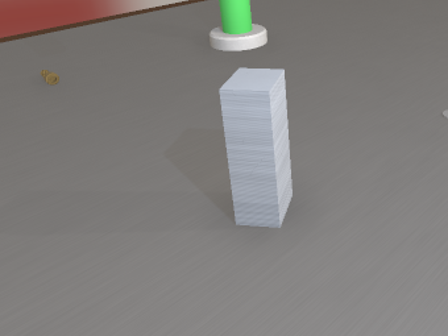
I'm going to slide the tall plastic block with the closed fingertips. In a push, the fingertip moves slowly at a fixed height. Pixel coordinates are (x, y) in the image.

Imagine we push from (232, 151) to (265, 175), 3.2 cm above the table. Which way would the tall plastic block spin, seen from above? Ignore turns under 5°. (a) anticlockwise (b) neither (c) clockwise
c
